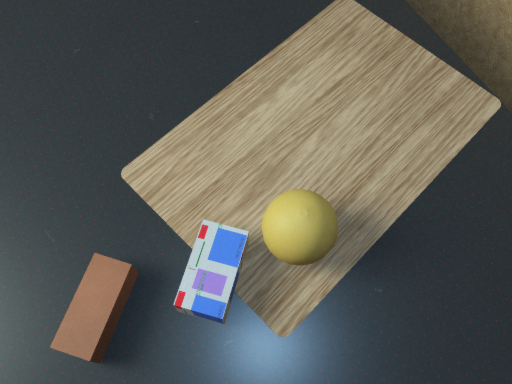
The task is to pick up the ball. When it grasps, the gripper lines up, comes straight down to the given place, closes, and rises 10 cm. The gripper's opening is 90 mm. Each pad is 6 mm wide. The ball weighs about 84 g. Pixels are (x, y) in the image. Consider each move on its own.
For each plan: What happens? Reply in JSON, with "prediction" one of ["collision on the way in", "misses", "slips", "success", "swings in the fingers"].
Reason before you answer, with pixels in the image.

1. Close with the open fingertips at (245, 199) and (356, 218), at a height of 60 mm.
Way in: clear.
The fingers overlap it by 5 mm from their tips.
They meet a corner or a slope.
That's too steep for friction to hold.
Answer: {"prediction": "slips"}

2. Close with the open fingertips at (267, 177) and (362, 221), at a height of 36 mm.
Way in: clear.
The fingers overlap it by 17 mm from their tips.
They meet a corner or a slope.
That's too steep for friction to hold.
Answer: {"prediction": "slips"}

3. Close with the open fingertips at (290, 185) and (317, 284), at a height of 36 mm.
Way in: clear.
The fingers overlap it by 29 mm from their tips.
Width at the pads: 63 mm
Once gripped, the pads press on it about 10° from head-on.
Weight: about 84 g
Center of mass: (299, 227), 1 mm horizontally from the middle of where it's gripped
The pads can hold that.
Answer: {"prediction": "success"}
